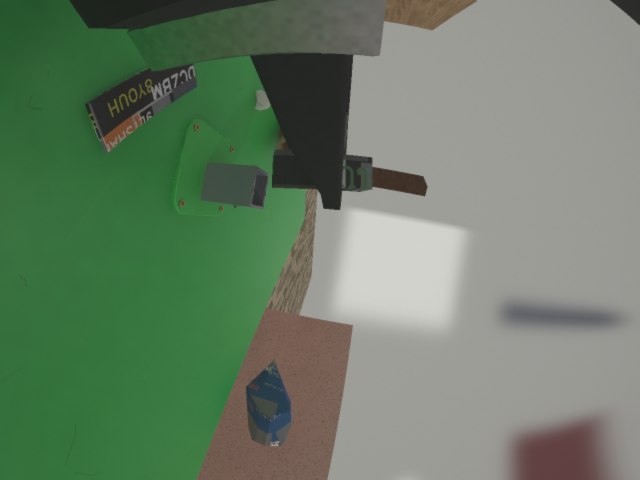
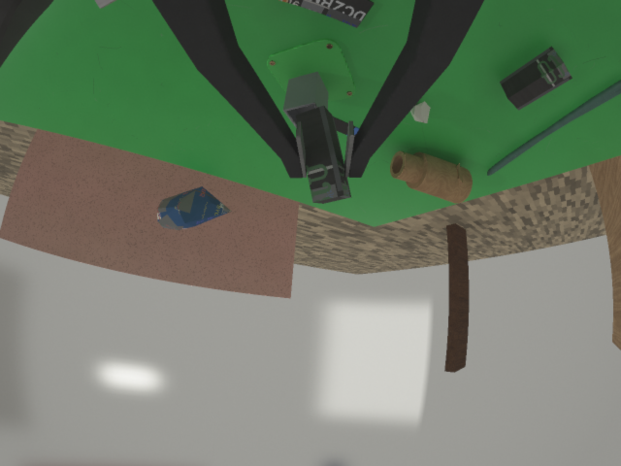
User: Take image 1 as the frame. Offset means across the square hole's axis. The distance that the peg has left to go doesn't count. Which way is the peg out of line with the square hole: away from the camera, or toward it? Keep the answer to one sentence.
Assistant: It is out of line toward the camera.

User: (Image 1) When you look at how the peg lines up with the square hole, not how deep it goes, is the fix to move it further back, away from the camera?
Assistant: Yes

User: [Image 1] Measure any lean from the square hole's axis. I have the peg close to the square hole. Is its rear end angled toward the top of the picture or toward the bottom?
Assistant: Top

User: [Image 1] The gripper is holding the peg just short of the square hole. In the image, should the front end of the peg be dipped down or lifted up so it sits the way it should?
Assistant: up

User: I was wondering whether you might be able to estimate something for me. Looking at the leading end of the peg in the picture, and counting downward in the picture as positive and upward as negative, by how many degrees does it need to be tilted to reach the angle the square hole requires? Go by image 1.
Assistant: -5°

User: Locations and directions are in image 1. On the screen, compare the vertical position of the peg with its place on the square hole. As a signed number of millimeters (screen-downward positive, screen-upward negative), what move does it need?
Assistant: +11.6 mm

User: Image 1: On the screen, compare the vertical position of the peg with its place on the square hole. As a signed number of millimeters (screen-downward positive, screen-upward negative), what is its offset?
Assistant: -11.6 mm

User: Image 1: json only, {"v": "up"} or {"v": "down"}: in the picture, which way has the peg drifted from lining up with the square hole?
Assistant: {"v": "up"}

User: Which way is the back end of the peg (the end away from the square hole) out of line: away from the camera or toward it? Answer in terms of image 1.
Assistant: Away from the camera

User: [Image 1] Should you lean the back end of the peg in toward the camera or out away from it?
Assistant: toward

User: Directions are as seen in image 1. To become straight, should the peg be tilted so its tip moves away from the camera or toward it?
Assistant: It should be tilted so its tip moves away from the camera.
